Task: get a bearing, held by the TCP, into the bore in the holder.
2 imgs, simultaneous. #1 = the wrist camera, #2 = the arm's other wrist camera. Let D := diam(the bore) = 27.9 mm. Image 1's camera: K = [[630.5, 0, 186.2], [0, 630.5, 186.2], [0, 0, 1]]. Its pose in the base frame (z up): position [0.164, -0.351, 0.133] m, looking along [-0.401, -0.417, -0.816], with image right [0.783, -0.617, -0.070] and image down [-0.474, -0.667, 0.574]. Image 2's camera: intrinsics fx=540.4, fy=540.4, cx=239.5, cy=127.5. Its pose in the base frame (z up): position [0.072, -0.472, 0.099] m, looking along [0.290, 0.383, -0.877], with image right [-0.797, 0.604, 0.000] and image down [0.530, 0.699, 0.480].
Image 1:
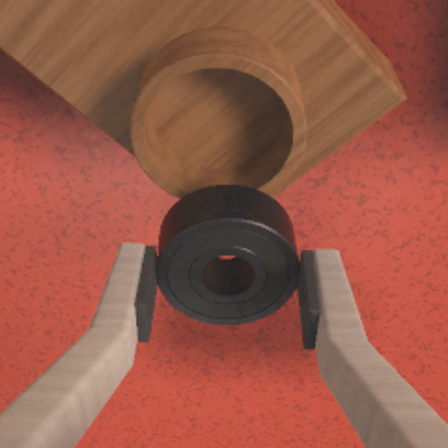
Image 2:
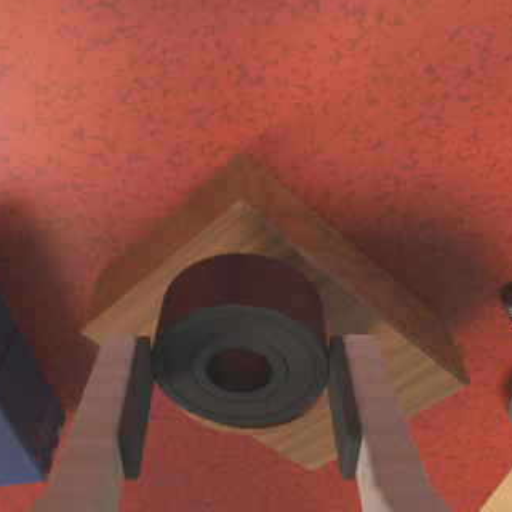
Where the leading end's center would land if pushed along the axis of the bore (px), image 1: (226, 230)
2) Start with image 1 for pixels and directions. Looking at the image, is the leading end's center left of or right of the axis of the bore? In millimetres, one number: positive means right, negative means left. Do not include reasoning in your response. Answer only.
2.6
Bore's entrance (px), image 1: (217, 137)
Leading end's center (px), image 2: (242, 314)
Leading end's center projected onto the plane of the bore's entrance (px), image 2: (242, 301)
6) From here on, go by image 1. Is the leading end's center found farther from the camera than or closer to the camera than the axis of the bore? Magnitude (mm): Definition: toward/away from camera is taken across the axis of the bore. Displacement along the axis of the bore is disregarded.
Farther, 21.9 mm
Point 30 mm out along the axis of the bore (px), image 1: (211, 242)
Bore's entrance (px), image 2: (253, 384)
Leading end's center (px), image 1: (226, 239)
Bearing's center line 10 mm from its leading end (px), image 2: (239, 366)
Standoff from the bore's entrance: 2.8 mm
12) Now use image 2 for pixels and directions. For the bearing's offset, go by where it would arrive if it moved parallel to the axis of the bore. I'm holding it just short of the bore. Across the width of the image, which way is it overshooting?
To the left.
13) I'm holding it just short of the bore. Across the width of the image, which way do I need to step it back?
To the right.
